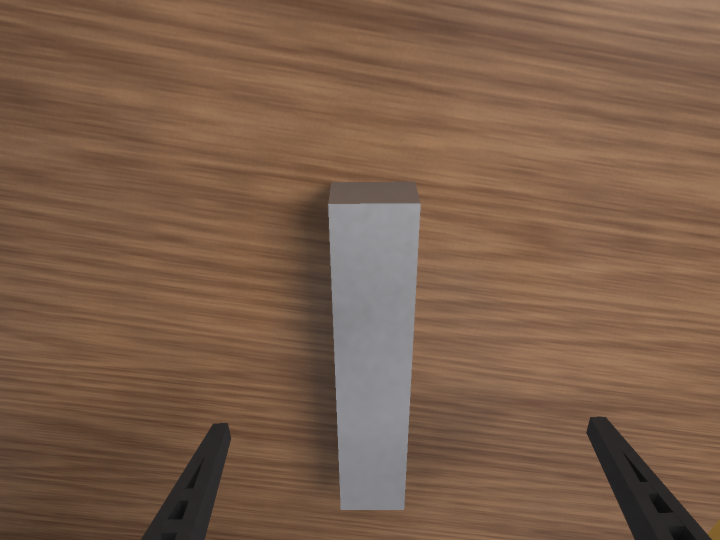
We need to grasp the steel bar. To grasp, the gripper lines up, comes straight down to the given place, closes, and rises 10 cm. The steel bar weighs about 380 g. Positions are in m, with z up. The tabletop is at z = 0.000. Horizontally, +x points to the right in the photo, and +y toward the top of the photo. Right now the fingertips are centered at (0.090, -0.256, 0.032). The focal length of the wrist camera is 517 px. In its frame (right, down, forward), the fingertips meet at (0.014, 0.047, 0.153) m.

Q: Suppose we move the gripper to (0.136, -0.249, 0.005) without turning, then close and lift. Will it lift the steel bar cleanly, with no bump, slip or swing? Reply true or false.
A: false
